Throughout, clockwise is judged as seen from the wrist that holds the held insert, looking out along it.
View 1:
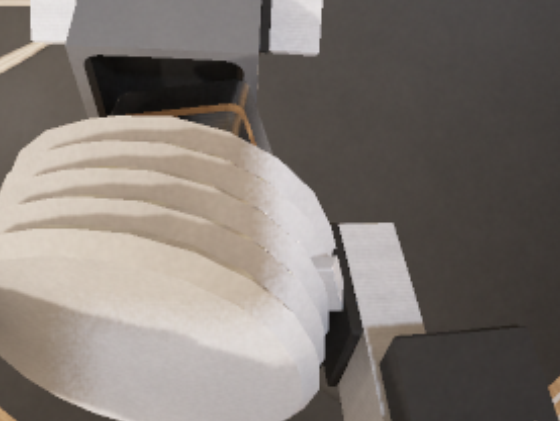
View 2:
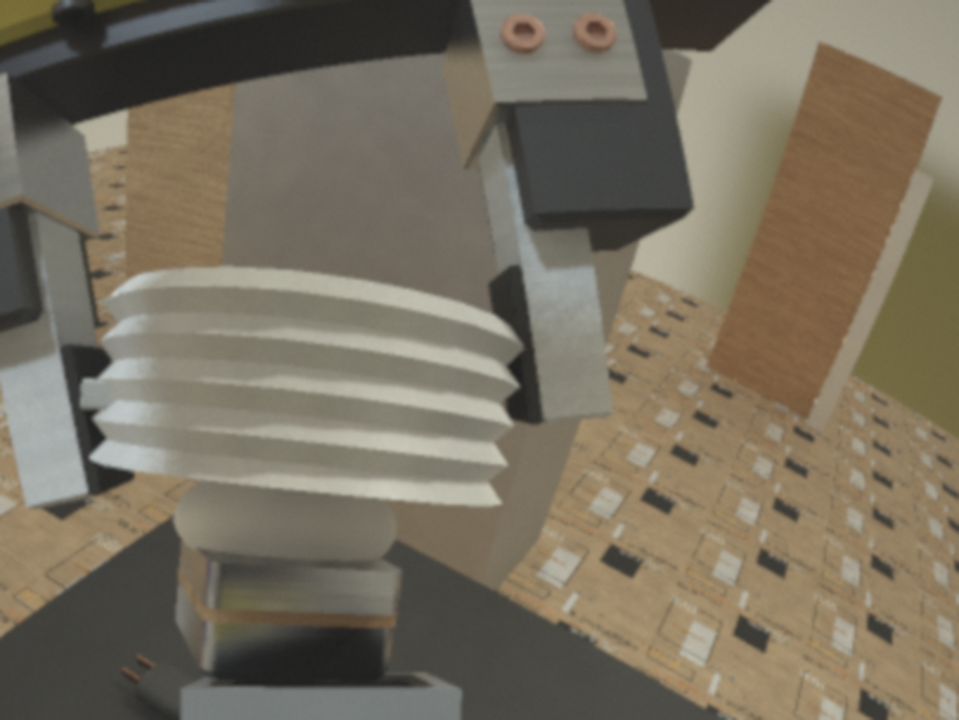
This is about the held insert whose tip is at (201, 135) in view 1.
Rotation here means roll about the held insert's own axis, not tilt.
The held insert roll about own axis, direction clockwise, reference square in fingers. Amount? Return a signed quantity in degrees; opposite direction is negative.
-21

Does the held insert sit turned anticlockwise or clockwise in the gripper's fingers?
Anticlockwise
